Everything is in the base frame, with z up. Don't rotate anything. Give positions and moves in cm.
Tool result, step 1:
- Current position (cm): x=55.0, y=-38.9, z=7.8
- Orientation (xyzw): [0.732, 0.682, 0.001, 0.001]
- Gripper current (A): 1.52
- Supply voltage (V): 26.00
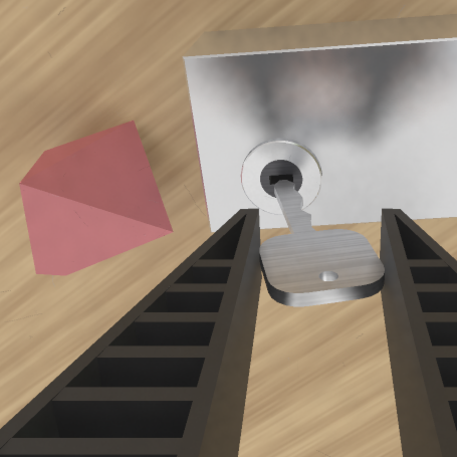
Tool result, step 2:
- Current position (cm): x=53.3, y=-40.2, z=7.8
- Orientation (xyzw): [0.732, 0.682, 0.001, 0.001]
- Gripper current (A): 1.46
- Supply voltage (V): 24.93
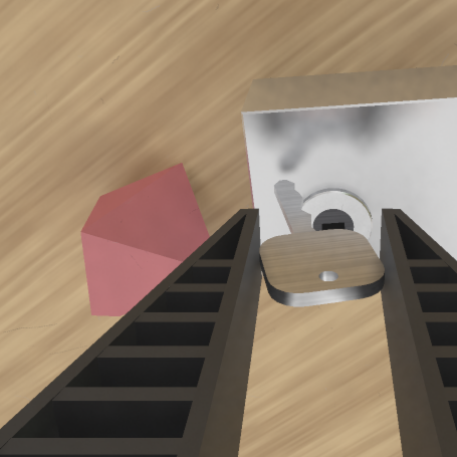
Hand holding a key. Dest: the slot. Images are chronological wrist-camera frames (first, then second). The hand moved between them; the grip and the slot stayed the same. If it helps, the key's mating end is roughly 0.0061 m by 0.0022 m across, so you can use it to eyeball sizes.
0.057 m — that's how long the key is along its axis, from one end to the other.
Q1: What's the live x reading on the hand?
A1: 53.3 cm

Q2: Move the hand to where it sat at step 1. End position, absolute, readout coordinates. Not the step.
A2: x=55.0, y=-38.9, z=7.8
